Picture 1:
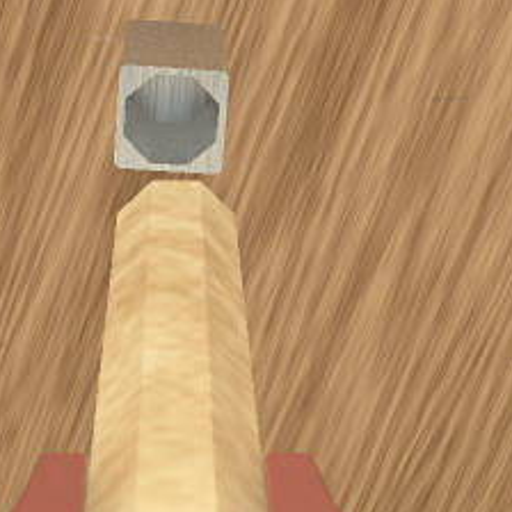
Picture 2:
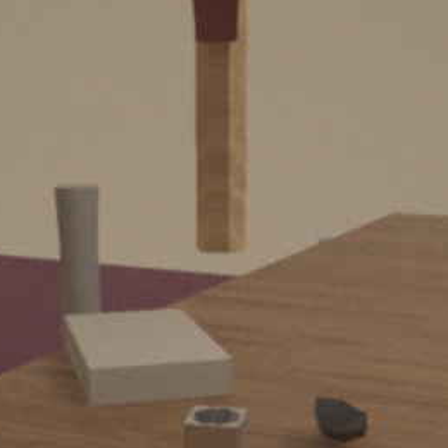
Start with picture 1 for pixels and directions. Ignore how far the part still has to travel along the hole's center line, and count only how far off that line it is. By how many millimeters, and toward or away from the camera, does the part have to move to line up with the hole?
2.1 mm away from the camera.

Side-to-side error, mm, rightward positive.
0.8 mm

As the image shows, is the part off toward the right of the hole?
Yes

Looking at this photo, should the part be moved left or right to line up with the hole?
It should be moved left.
